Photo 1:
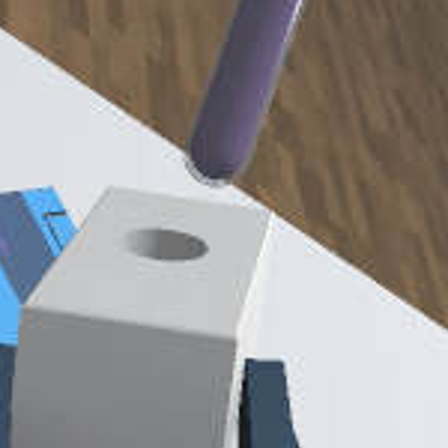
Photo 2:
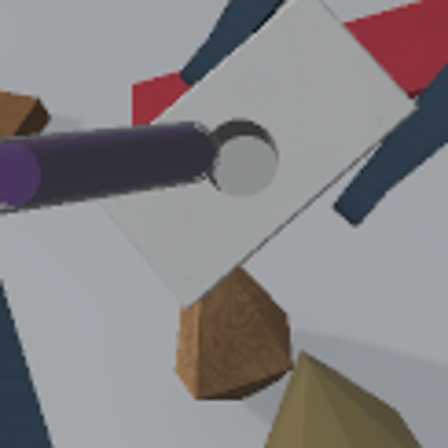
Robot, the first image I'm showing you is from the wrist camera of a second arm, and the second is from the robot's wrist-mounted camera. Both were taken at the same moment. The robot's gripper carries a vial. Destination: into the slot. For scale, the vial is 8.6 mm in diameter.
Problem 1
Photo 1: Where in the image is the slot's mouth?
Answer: [163, 244]
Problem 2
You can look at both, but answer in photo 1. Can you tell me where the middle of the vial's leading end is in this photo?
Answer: [205, 184]
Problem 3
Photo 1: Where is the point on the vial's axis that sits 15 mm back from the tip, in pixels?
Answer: [245, 73]
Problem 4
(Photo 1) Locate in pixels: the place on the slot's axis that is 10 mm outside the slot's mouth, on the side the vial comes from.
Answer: [173, 168]
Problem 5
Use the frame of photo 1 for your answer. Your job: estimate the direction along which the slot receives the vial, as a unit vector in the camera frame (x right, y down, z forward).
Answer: [-0.14, 0.97, 0.22]
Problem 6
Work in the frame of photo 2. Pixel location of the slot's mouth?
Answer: [240, 158]
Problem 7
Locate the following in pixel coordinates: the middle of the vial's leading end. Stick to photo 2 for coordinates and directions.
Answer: [202, 150]
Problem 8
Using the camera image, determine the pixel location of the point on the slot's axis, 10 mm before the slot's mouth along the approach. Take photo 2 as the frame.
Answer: [238, 154]
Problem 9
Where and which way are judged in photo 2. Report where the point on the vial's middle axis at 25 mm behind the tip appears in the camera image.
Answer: [118, 161]
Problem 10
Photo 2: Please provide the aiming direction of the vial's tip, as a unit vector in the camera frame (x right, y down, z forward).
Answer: [0.51, 0.10, 0.85]
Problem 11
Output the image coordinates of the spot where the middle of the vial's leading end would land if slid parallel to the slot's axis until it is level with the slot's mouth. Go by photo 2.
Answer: [205, 153]
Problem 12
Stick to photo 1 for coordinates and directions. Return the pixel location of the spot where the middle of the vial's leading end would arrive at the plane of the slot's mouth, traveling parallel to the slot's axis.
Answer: [198, 240]
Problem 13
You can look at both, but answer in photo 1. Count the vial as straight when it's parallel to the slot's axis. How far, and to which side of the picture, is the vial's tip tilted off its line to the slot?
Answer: 13° to the left
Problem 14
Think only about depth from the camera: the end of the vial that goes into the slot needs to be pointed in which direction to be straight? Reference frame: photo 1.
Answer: Away from the camera
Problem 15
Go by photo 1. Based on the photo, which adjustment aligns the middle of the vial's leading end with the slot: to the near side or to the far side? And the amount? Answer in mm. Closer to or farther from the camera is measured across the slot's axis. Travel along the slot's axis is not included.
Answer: 3.0 mm to the near side
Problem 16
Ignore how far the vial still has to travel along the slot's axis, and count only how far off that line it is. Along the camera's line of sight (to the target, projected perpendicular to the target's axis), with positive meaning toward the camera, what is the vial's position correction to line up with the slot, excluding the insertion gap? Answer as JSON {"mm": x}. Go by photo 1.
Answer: {"mm": 3.0}
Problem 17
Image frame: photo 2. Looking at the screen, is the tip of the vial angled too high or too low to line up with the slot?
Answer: Too high
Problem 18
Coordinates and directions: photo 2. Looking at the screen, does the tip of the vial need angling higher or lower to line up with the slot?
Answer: Lower
